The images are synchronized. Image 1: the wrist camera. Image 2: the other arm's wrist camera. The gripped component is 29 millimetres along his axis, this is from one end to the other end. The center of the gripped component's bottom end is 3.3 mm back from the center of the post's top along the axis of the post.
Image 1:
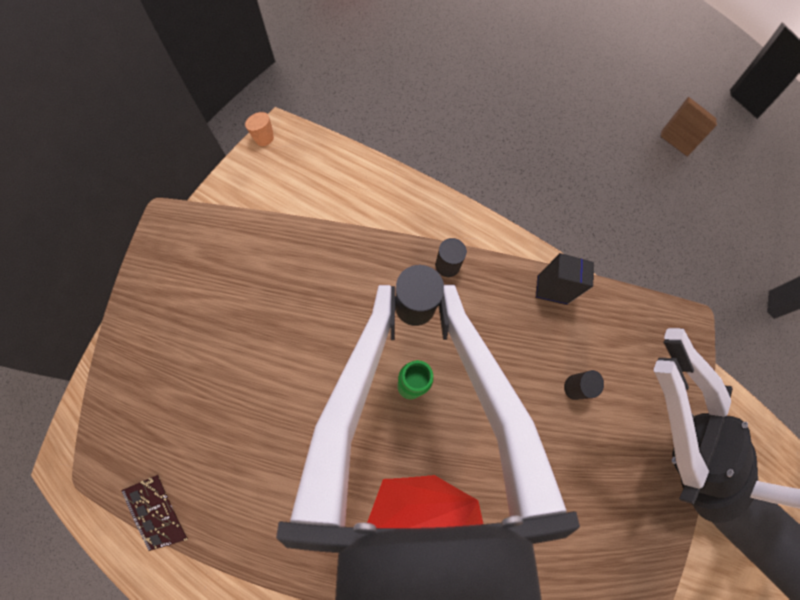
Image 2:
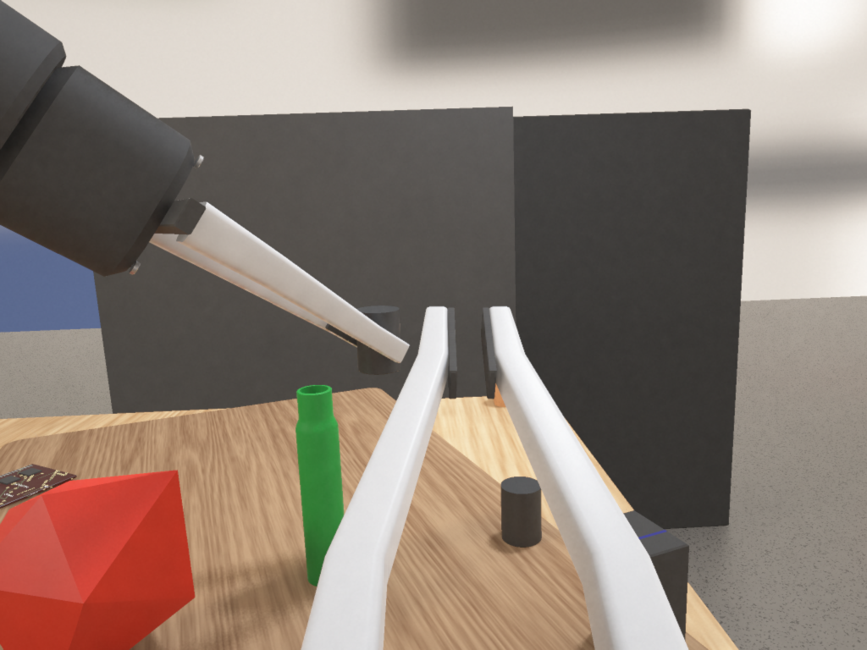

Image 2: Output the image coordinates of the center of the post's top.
[314, 389]

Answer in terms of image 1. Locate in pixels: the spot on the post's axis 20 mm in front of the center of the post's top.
[420, 371]

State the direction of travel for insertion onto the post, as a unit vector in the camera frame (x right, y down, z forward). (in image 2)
[0.04, 0.98, 0.18]

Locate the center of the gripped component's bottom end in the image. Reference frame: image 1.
[415, 306]

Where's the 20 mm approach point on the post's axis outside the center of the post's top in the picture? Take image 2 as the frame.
[310, 346]

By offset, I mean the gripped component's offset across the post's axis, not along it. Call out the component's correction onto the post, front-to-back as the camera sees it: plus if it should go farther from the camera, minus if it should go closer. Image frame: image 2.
-16 mm

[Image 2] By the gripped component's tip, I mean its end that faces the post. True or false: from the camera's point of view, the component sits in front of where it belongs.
False

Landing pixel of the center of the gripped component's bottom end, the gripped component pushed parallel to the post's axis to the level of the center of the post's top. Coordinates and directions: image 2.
[380, 375]

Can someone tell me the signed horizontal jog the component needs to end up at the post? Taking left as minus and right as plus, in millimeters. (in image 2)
-31 mm

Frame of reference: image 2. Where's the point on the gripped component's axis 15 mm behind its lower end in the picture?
[378, 338]

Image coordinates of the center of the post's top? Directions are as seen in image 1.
[417, 375]

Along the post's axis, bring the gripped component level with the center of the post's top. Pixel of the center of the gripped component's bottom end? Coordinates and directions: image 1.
[415, 307]

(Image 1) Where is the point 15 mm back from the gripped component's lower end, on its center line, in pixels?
[417, 297]

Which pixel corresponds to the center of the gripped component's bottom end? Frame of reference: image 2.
[379, 369]
